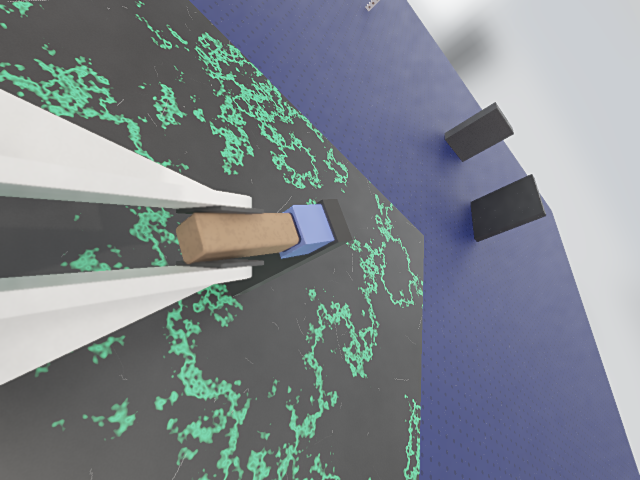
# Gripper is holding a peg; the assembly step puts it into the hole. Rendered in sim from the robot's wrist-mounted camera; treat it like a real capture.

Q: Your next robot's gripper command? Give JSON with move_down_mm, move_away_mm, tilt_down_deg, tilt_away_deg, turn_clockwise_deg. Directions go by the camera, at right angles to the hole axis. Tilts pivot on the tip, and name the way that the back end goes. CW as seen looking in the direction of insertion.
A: {"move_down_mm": 0.0, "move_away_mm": 0.0, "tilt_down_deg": 2, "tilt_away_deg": 3, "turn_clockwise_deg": -1}

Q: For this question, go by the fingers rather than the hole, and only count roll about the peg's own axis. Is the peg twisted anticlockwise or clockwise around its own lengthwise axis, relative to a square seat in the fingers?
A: Anticlockwise

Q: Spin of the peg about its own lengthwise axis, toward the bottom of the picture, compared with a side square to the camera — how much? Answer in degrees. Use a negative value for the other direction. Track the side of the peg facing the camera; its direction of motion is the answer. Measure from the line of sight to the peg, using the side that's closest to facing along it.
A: -19

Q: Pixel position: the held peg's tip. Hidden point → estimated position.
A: [284, 232]

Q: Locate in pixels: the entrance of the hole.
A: [286, 232]

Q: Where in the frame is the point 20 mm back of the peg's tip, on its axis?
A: [247, 235]

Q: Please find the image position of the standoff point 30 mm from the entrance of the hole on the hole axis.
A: [224, 239]

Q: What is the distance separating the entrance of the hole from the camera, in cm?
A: 14.6 cm

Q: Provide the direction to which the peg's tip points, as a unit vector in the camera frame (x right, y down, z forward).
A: [0.59, -0.06, 0.80]

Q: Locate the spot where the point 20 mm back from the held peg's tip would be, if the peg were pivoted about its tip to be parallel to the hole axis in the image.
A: [245, 237]

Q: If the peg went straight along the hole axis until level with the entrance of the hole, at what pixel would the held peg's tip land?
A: [286, 232]
